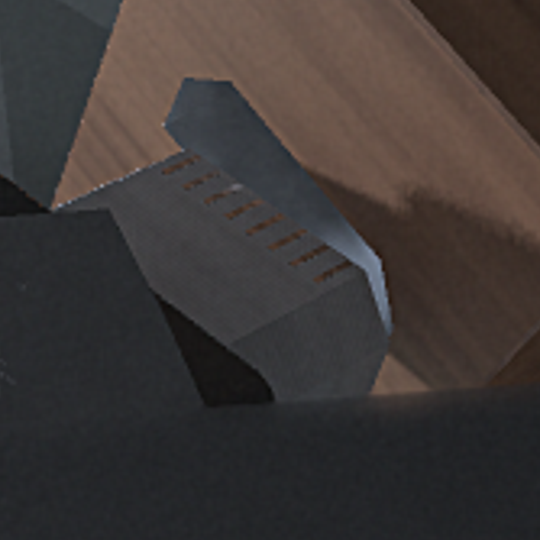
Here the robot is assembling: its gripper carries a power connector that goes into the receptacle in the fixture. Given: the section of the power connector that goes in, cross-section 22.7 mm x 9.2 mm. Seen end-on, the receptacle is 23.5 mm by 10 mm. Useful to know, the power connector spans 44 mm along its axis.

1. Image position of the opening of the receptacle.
(281, 208)
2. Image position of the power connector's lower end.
(261, 260)
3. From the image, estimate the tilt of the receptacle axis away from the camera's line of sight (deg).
58
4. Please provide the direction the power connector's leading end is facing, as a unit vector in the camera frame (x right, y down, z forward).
[0.78, -0.41, 0.48]
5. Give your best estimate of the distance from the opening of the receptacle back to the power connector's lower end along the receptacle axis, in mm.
4
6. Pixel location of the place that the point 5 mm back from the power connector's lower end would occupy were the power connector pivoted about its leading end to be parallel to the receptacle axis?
(204, 292)
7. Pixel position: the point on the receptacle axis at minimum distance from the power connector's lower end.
(238, 233)
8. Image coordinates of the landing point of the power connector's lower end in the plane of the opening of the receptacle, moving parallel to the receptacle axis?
(303, 235)
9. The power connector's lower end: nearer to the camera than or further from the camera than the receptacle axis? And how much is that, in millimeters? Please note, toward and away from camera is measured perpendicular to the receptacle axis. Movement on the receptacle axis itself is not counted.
1 mm nearer
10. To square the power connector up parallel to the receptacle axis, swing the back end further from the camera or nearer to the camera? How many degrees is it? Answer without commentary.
12° further
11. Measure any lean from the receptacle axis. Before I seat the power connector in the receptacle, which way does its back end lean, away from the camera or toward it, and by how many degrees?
Toward the camera, by 12 degrees.
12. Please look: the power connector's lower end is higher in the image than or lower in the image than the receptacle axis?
lower
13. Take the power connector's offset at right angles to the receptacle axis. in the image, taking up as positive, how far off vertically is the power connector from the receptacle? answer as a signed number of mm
-2 mm
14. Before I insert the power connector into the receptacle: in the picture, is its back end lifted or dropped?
Lifted
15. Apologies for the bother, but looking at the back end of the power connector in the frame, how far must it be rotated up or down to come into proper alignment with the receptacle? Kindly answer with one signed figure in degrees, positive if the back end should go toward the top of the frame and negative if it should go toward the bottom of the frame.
-2°
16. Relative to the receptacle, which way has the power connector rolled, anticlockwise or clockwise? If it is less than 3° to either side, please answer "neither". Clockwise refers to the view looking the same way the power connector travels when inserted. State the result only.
anticlockwise
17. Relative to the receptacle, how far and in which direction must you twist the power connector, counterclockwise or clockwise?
Twist it 18° clockwise.
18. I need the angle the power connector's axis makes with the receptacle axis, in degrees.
12
